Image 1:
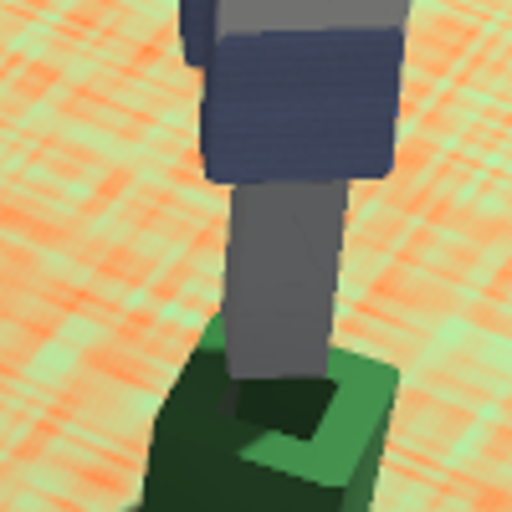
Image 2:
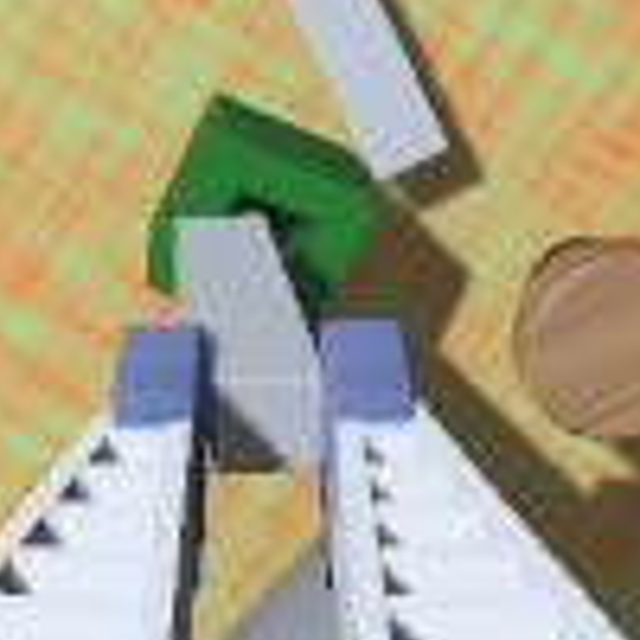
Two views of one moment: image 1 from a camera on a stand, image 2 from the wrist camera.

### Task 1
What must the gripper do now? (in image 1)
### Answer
Tilt the gripped insert's rear end 3° right and 6° away from the camera, pivoting on its leading end. Roll it 25° clockwise, as seen from its rear end. Shift the gripped insert 1.8 mm right and 5.1 mm towards the camera. Then push it straight in.
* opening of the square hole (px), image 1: (278, 397)
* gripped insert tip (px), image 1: (272, 343)
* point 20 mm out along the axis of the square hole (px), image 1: (303, 267)
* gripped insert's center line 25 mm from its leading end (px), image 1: (289, 192)
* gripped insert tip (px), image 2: (219, 256)
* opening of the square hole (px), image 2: (260, 243)
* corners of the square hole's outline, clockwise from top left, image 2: (238, 187), (319, 222), (281, 298), (201, 264)
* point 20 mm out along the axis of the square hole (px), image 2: (267, 290)
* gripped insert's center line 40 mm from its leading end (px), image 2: (259, 389)
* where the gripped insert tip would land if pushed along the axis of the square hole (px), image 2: (219, 248)
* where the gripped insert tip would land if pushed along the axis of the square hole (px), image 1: (268, 366)
